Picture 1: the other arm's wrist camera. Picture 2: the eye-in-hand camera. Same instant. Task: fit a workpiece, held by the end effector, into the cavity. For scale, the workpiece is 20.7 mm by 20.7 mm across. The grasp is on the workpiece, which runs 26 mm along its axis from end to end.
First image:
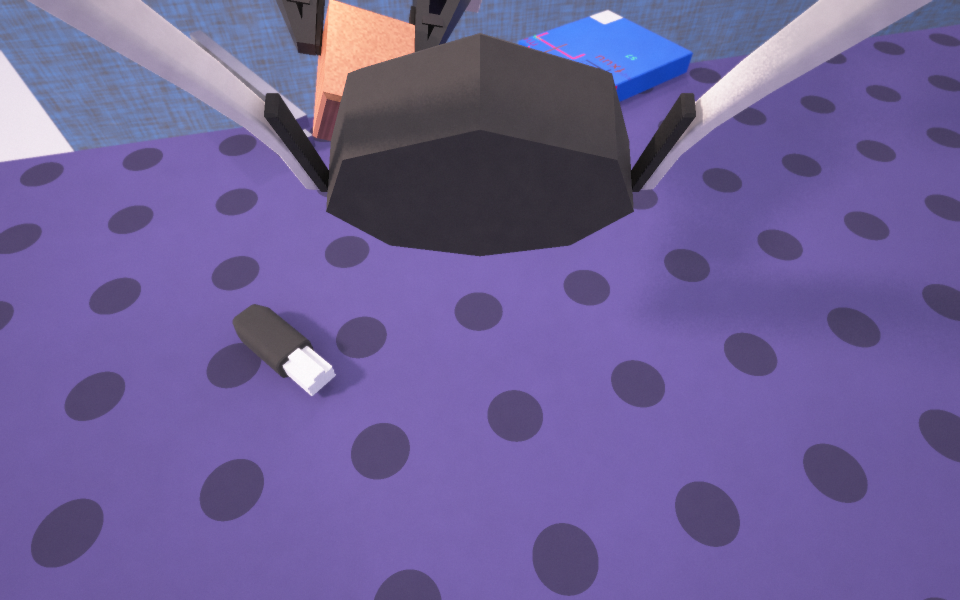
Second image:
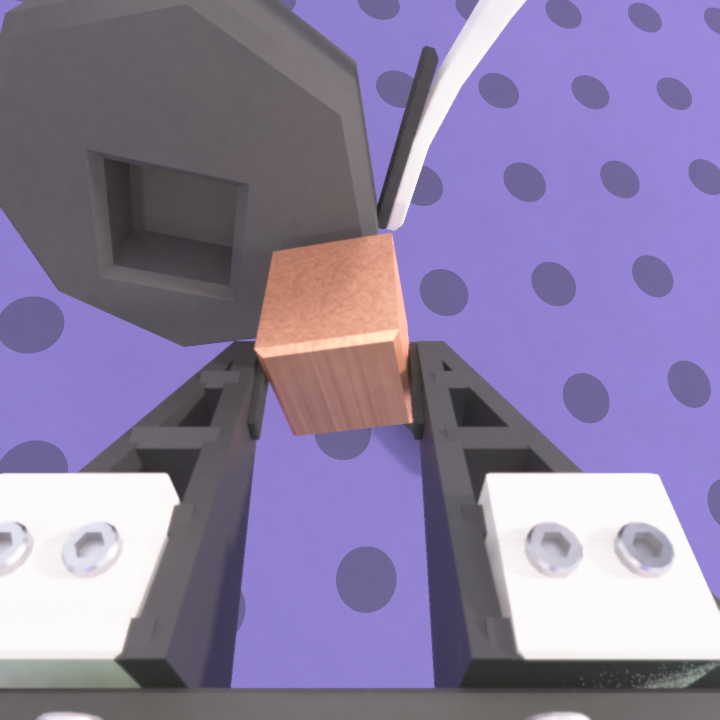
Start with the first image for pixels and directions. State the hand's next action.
Twist the workpiece 24° clockwise, as seen from its tail end. Move the workpiece 32 mm right and 5 mm toward the camera. Then slide it straight in.
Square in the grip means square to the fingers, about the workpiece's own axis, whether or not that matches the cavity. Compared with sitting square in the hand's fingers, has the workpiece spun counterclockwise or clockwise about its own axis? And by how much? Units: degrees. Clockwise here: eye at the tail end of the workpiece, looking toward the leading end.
11° counterclockwise
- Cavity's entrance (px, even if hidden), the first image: (489,141)
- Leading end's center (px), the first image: (360,128)
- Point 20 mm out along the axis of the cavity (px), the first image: (489,68)
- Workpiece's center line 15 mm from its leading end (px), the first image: (363,74)
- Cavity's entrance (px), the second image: (169,234)
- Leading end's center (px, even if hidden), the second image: (344,286)
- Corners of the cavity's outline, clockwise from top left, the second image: (99,163), (236,192), (227,292), (110,271)
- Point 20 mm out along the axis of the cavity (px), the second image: (138,306)
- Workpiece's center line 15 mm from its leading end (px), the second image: (342,342)
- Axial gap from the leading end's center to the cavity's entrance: 4 mm
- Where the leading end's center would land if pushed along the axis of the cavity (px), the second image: (344,272)
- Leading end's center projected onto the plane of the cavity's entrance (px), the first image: (359,143)
